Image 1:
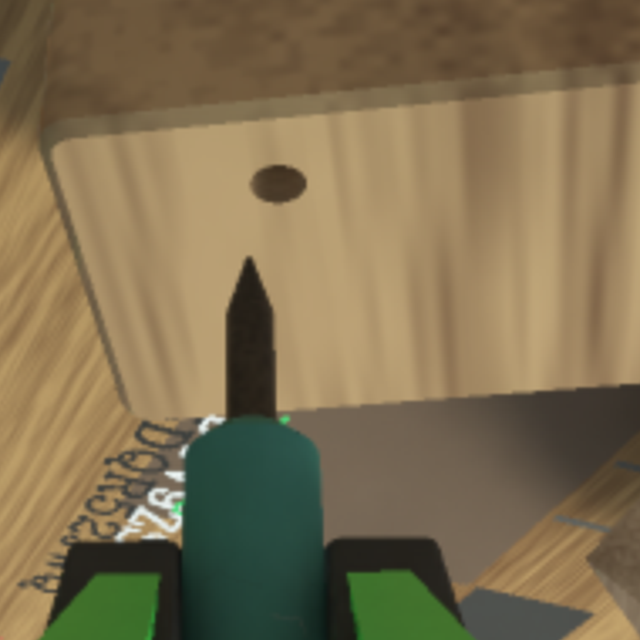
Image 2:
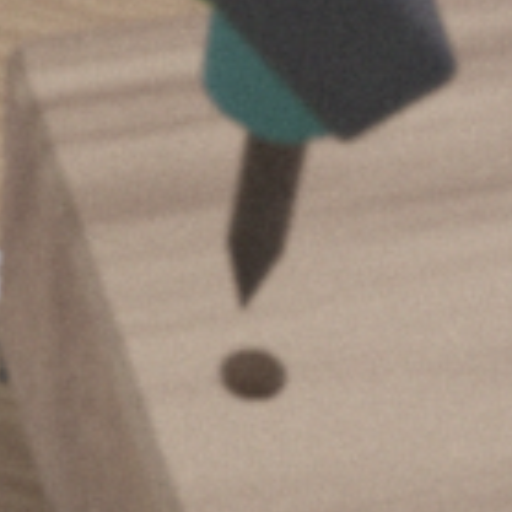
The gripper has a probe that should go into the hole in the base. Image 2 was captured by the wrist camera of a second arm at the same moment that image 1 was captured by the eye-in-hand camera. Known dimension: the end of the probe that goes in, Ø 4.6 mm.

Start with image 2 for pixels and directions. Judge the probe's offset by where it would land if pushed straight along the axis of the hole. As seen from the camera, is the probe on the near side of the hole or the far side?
near
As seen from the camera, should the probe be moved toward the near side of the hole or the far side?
far
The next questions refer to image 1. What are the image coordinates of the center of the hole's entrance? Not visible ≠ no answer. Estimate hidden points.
[278, 184]
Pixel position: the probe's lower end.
[249, 258]
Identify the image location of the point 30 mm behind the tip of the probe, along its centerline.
[252, 533]
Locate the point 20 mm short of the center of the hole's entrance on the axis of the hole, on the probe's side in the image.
[282, 342]
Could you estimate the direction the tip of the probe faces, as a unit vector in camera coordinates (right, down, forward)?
[0.01, -0.76, 0.65]
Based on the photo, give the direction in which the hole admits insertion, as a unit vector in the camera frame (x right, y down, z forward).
[0.01, -0.76, 0.65]
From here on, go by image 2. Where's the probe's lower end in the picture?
[243, 306]
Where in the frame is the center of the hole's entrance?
[253, 374]
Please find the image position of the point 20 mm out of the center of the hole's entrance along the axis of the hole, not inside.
[290, 202]
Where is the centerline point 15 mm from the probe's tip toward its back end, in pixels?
[272, 163]
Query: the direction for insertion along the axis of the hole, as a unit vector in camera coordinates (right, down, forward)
[-0.03, 0.54, 0.84]
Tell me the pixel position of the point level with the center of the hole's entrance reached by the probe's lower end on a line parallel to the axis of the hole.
[222, 406]
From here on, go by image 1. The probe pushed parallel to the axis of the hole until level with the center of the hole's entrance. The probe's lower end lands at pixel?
[247, 164]
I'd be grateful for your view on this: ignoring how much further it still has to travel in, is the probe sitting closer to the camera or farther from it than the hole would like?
closer
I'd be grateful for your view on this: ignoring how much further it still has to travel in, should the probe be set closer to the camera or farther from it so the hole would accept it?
farther
